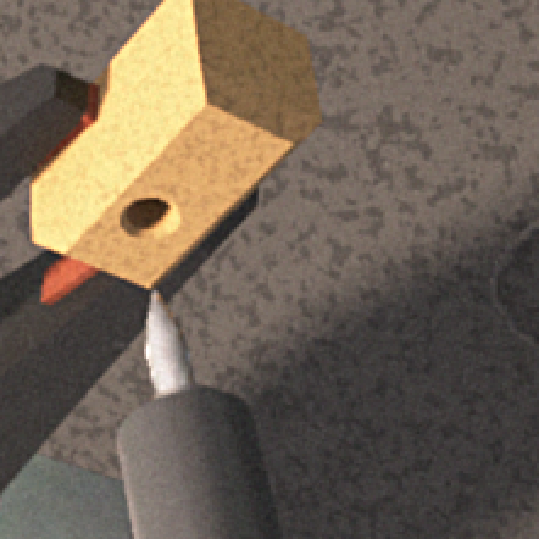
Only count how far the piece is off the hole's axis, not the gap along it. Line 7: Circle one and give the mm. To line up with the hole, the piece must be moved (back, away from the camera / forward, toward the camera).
Back, away from the camera, 11.8 mm
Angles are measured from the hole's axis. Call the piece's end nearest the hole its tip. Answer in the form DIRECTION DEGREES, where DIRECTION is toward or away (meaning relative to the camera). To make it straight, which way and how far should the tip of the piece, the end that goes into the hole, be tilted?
away 2
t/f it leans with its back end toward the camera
false
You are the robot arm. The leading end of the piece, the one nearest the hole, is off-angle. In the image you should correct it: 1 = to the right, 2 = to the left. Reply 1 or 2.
1
